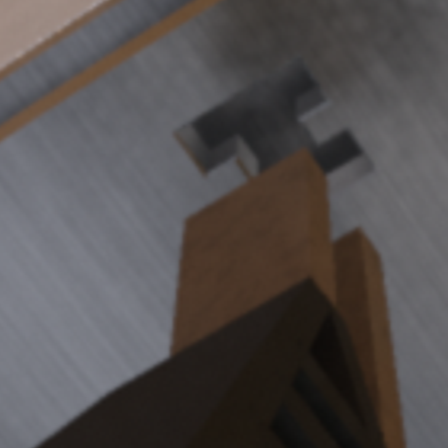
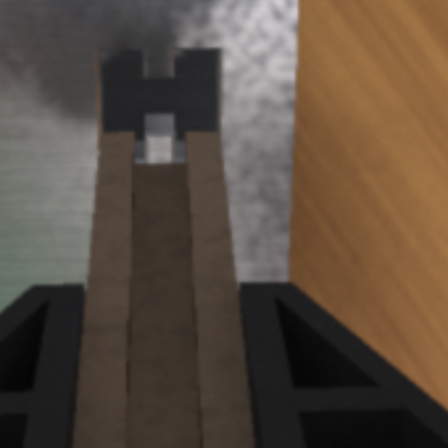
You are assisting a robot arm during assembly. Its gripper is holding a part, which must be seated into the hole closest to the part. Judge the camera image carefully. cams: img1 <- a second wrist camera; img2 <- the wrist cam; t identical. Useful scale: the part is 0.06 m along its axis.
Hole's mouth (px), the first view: [276, 152]
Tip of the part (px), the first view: [283, 235]
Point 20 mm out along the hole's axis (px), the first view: [275, 243]
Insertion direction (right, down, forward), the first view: [-0.01, -0.51, 0.86]
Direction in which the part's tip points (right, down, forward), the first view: [-0.01, -0.51, 0.86]
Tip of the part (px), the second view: [160, 183]
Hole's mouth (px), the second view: [159, 106]
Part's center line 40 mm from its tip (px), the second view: [163, 409]
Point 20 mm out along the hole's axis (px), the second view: [160, 179]
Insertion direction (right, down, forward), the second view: [-0.01, -0.51, 0.86]
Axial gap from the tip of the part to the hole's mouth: 0.019 m
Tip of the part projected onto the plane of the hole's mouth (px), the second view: [159, 113]
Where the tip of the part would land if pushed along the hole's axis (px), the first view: [283, 148]
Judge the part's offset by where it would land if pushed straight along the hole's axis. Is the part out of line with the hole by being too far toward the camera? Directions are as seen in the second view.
No
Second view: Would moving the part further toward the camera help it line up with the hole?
Yes
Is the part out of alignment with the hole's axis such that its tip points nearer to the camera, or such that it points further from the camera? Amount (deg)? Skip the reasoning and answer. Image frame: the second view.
0 degrees
